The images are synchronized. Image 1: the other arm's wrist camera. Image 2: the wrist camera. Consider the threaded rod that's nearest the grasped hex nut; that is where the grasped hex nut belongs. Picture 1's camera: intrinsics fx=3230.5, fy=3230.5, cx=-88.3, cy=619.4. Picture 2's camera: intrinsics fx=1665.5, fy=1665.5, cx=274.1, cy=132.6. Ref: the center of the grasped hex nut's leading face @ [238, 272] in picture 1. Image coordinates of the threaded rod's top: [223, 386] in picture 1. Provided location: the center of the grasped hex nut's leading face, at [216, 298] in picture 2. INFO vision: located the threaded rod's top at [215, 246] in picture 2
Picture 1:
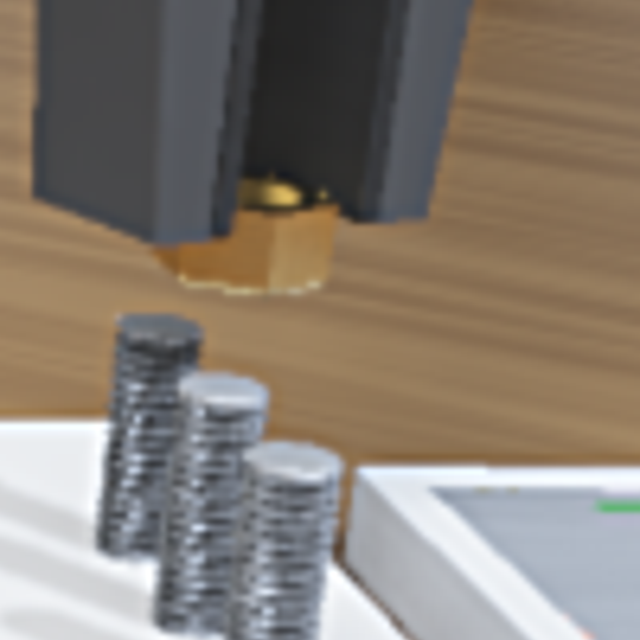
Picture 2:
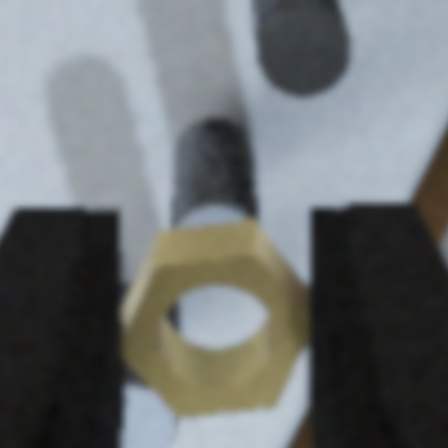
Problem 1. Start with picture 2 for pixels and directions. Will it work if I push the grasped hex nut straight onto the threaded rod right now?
Yes. It's lined up and straight, so guide it straight on.

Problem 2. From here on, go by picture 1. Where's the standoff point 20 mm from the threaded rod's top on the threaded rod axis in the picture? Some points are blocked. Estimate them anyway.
[264, 69]

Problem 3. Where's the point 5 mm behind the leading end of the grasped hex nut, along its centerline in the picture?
[248, 193]

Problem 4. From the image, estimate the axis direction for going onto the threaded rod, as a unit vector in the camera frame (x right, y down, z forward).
[-0.09, 0.93, 0.36]

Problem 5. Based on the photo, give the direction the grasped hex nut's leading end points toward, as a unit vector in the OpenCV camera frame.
[-0.09, 0.93, 0.36]

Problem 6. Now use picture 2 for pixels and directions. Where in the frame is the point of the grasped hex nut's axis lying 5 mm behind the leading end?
[216, 337]

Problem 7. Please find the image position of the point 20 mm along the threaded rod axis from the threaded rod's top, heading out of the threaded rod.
[217, 407]

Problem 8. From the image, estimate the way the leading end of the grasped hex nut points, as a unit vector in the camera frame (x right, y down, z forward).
[-0.04, -0.35, 0.94]

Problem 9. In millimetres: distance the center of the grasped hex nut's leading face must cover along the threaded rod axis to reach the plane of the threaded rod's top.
7.3 mm

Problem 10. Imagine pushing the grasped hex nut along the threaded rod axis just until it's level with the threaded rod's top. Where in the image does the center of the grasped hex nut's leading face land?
[215, 246]

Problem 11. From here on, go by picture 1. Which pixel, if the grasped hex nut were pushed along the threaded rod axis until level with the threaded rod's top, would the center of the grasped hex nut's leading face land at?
[223, 386]
